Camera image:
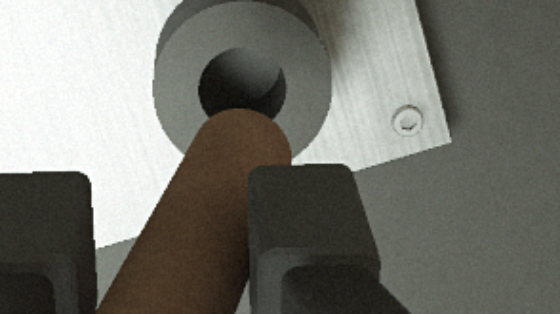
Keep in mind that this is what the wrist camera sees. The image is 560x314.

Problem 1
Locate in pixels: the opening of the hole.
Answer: x=242, y=90
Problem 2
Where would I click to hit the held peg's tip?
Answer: x=243, y=152
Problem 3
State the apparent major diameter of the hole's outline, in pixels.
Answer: 88 px
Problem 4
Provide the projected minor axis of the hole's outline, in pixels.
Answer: 84 px
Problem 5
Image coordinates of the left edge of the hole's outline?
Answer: x=198, y=95
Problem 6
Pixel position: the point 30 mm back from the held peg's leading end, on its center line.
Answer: x=186, y=272
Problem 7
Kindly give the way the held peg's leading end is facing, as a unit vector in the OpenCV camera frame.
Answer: [0.25, -0.45, 0.86]
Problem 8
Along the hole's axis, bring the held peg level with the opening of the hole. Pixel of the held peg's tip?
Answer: x=235, y=83
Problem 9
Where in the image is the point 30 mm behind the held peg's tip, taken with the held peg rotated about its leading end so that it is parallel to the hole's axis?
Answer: x=255, y=255
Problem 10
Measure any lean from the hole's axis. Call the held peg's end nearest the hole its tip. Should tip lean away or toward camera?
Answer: away
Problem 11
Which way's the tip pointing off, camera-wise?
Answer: Toward the camera.
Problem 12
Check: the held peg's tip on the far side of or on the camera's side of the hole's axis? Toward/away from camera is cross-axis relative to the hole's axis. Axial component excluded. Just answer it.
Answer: Camera's side
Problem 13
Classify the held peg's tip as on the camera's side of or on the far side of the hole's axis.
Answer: Camera's side
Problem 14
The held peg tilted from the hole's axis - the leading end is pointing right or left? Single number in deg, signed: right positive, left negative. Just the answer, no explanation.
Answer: 12.9
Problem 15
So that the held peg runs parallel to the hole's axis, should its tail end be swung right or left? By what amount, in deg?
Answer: Right, 12.9°
